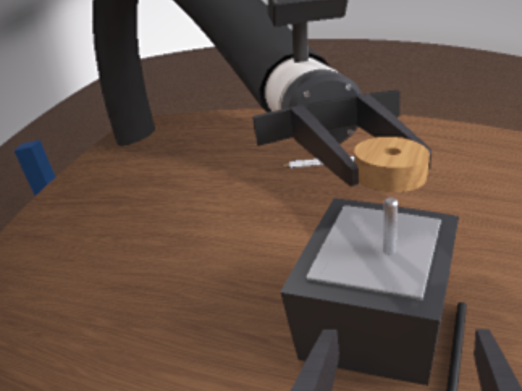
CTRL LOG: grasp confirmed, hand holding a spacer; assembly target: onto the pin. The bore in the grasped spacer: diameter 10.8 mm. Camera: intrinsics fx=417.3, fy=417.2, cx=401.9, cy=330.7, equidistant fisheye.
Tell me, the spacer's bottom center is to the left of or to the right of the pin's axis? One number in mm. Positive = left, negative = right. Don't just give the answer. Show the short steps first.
Bottom at [390, 174], pin at [391, 200]
Gap along the axis ≈ 17.5 mm
Pushed straight on, it lands at [389, 199]
Its miss has a component of 1.4 px left
Scale that way ≈ 1.62 px/mm
Offset = 1.4 / 1.62 = 0.9 mm
Answer: +0.9
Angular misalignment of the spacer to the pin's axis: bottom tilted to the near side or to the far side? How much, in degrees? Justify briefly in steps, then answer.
If it were straight, the spacer would be seen about 60° from end-on
It's seen about 63° from end-on
Its top leans 63 - 60 = 3° to the far side, so its bottom points to the near side
Answer: Near side, 3 deg
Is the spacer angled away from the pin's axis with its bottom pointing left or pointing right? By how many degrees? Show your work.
Bottom at [390, 174]
10 mm back along its center line: [391, 160]
If it were straight, that would be at [390, 160]
The difference has a component of 0.6 px right
At about 1.72 px/mm, that's 0.6 / 1.72 = 0.3 mm
Its top leans asin(0.3 / 10) = 2° that way, so its bottom points left
Answer: Left, 2 deg
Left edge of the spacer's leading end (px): [354, 173]
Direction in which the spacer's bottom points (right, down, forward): [-0.08, 0.66, 0.75]
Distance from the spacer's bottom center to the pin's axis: 1.8 mm
